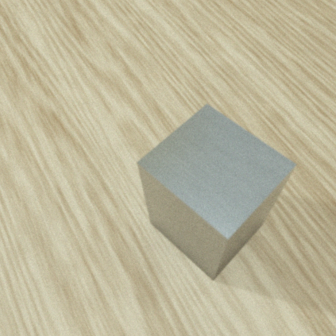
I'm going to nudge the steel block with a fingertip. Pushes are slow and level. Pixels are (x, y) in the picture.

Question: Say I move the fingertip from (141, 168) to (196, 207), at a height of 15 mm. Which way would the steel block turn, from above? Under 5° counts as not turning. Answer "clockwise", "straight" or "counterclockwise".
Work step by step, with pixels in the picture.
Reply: In the picture, it goes mostly right.
The center of mass is at (210, 199). Projected to the push's height, it's at (207, 214).
The push's line passes through the center of mass.
Pushing right, through the center of mass, slides it with almost no turn.
Answer: straight
